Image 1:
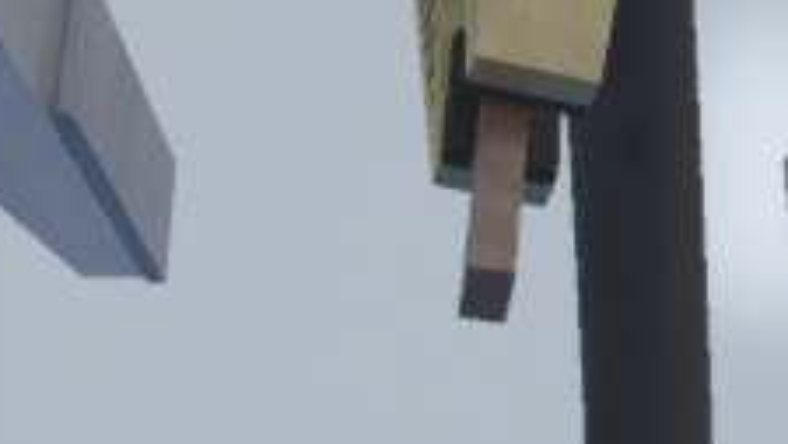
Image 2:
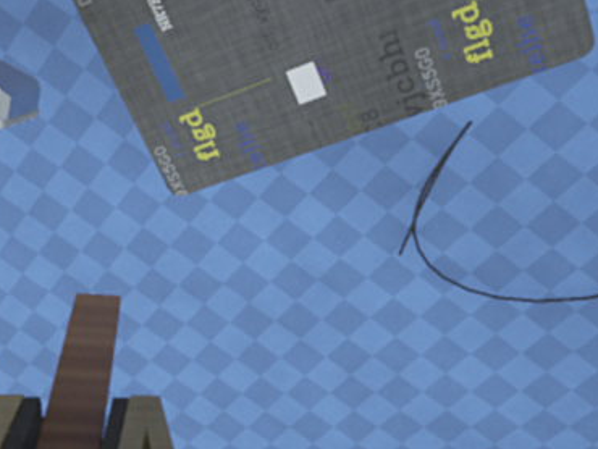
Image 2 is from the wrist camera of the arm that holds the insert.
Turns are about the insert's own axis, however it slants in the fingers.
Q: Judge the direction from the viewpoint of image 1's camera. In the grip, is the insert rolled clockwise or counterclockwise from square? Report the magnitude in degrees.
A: Counterclockwise, 8 deg
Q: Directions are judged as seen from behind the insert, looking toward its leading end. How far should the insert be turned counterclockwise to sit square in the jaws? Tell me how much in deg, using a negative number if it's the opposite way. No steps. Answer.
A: +8
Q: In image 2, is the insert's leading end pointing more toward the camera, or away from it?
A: Away
